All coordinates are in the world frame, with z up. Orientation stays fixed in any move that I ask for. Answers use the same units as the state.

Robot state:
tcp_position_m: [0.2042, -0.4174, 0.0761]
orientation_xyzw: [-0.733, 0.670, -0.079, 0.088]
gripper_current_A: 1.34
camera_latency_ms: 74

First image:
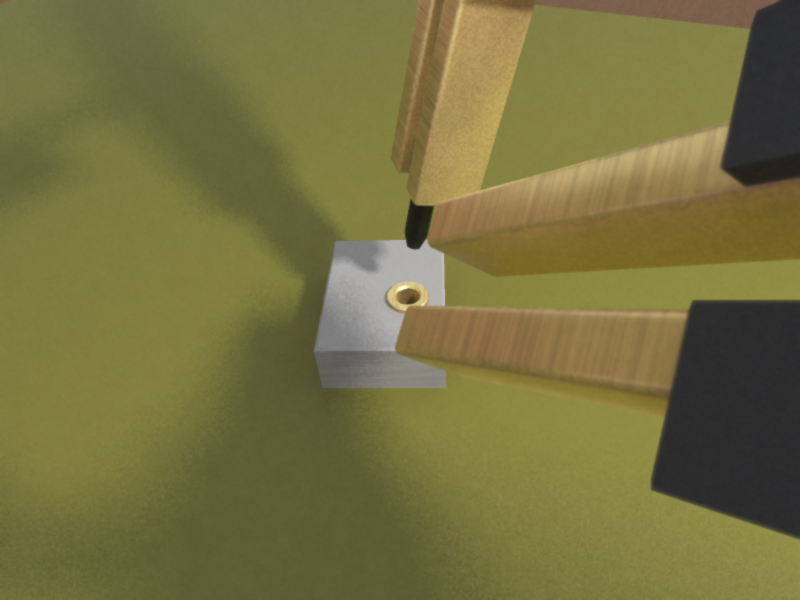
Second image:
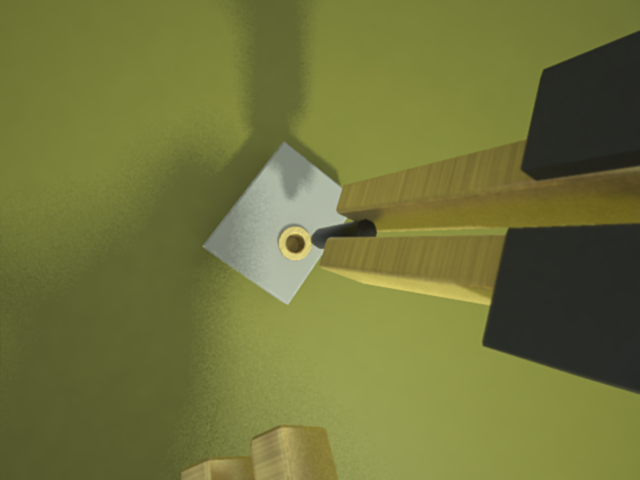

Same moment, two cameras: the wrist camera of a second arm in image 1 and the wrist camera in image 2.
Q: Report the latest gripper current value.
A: 1.34 A
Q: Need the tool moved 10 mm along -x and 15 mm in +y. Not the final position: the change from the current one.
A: [-0.0100, 0.0150, 0.0000]
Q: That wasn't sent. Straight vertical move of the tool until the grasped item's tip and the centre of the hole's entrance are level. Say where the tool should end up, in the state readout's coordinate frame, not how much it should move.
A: [0.2042, -0.4174, 0.0519]
